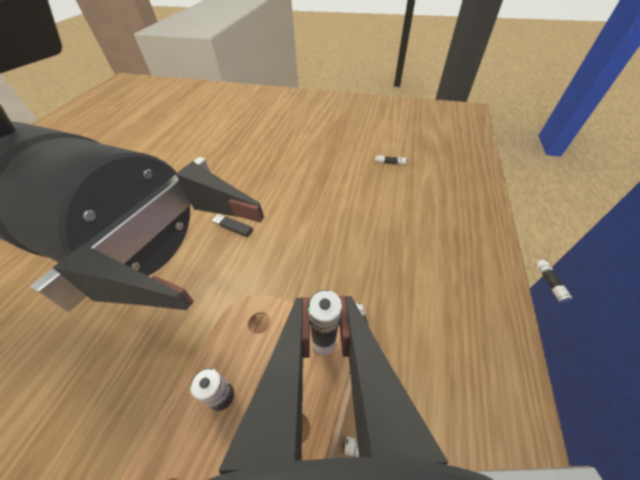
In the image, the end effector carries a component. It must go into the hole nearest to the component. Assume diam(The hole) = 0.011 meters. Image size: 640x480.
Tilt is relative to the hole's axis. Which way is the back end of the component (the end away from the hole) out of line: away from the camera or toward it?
Toward it
